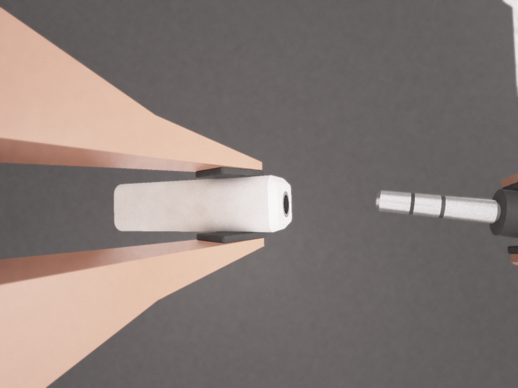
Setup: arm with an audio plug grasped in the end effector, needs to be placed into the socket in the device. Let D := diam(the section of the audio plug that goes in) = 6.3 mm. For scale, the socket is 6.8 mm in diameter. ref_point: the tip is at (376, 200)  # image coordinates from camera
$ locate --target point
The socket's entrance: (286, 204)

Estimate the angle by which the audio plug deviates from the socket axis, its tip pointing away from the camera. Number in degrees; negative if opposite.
2.0

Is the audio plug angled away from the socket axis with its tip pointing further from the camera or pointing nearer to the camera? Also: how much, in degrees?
2.0° further

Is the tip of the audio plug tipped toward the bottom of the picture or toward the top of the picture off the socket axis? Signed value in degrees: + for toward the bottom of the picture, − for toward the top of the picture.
-7.8

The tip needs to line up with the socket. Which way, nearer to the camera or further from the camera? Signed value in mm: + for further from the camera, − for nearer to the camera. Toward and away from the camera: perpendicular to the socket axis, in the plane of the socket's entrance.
3.6

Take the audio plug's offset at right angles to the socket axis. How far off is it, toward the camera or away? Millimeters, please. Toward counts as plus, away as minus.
+3.6 mm
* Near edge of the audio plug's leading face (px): (376, 200)
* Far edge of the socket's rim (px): (288, 204)
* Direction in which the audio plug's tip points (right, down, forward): [-0.92, -0.10, 0.37]
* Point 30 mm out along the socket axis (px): (379, 201)
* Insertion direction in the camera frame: [-0.94, 0.04, 0.34]
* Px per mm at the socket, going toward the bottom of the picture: 2.9
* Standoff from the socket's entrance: 29.2 mm
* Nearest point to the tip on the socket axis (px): (376, 202)
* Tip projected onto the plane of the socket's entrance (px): (283, 202)
